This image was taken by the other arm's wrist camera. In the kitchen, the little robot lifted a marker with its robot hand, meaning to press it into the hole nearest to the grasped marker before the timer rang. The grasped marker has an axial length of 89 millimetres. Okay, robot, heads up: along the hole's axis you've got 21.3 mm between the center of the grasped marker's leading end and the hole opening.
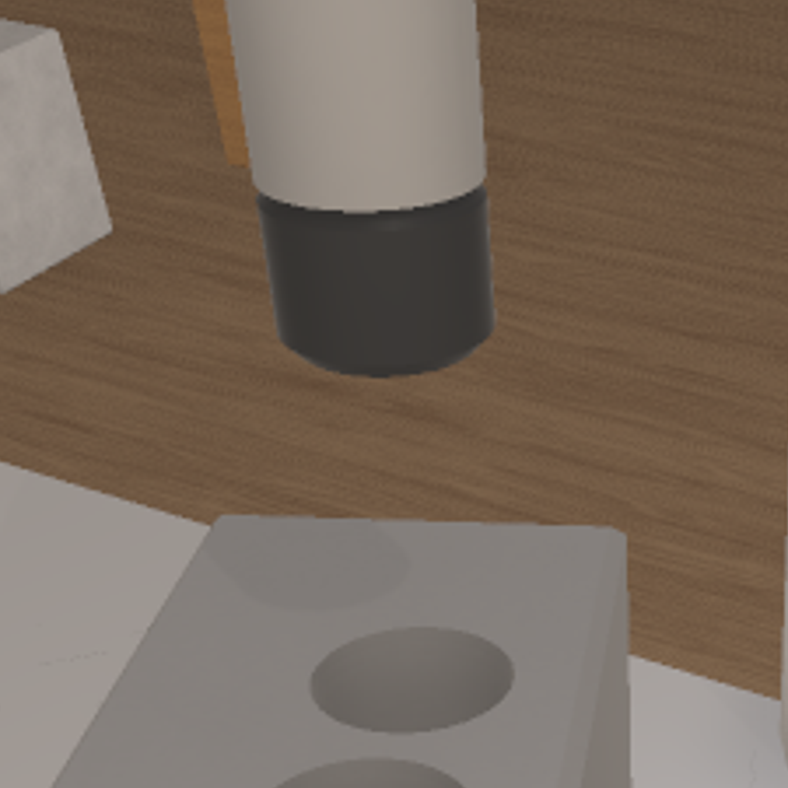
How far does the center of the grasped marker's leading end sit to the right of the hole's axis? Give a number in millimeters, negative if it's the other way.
+1.0
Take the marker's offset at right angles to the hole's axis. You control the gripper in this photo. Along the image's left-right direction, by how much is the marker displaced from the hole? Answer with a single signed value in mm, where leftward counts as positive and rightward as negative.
-1.0 mm
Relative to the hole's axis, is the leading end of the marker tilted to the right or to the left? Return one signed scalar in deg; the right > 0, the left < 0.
0
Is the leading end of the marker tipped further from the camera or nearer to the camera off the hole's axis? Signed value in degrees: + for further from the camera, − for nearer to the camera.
+1
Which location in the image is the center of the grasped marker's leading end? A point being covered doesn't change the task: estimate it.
[388, 341]
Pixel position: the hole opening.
[412, 677]
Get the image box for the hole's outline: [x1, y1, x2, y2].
[310, 627, 514, 733]
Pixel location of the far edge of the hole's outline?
[407, 627]
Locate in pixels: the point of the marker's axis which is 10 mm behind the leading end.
[368, 152]
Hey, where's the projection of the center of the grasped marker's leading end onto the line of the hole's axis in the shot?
[372, 350]
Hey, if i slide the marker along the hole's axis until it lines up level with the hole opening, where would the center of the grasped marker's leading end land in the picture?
[426, 667]
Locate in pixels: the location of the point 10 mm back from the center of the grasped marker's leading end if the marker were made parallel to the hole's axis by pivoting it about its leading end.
[366, 151]
